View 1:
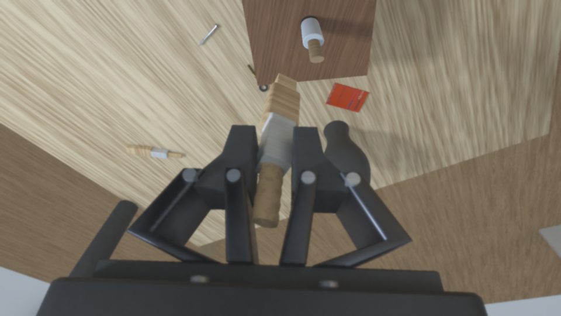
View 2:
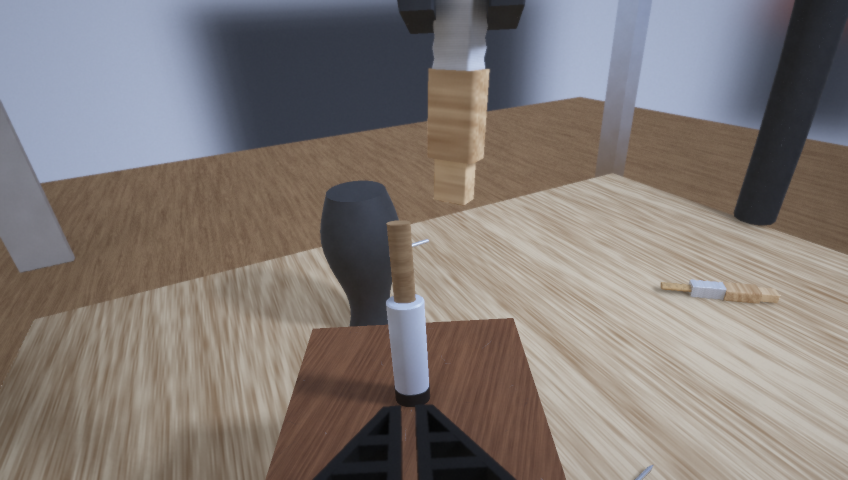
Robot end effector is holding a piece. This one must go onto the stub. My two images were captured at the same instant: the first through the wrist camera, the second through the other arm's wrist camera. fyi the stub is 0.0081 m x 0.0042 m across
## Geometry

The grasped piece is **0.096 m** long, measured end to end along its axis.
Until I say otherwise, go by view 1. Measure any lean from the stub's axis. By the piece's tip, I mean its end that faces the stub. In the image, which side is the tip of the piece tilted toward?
Right
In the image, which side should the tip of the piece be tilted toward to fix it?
Left
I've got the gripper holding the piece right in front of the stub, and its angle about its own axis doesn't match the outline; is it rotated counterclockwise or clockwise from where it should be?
It's rotated 31° clockwise from where it should be.
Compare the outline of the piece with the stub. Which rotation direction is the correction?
Counterclockwise
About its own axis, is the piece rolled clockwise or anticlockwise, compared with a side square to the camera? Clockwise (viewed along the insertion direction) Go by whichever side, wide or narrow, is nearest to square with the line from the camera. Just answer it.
clockwise
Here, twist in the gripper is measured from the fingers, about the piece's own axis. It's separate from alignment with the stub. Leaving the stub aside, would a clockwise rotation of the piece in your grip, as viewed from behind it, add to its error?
Yes
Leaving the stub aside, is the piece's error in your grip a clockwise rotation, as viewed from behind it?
Yes
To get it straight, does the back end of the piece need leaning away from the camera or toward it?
Toward the camera
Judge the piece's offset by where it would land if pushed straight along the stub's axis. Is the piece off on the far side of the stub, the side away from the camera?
Yes
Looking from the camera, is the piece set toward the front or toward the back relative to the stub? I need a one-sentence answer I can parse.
It is set toward the back.
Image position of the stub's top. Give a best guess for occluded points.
[317, 59]
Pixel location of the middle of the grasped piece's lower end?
[285, 82]
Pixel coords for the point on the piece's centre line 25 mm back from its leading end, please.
[281, 105]
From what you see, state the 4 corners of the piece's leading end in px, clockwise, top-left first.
[279, 72], [297, 81], [291, 92], [273, 83]
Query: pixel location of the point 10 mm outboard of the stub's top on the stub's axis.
[318, 66]
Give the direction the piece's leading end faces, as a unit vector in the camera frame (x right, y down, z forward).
[0.09, -0.71, 0.70]
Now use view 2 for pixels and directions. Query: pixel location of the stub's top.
[398, 222]
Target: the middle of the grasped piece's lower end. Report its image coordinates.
[453, 199]
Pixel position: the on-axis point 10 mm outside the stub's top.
[396, 195]
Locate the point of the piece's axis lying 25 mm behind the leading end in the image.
[456, 128]
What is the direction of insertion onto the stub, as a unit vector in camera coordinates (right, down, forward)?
[0.05, 0.89, 0.46]
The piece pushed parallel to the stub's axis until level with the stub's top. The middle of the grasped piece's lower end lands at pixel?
[453, 207]
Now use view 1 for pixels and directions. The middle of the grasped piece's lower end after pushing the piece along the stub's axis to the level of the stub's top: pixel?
[285, 80]
